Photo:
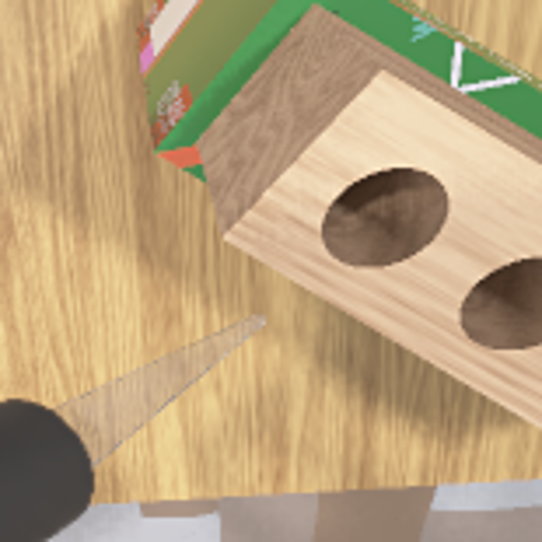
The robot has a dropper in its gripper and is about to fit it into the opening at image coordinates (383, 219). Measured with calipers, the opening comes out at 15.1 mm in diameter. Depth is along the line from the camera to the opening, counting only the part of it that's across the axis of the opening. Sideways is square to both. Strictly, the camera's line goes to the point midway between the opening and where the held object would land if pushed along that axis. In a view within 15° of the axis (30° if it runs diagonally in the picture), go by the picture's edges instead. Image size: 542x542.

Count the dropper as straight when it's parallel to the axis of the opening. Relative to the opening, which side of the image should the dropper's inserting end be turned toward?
Left
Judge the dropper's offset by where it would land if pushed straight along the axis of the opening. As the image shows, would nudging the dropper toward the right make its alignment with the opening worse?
No
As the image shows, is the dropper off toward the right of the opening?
No
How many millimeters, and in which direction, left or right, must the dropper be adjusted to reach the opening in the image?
17.7 mm, right
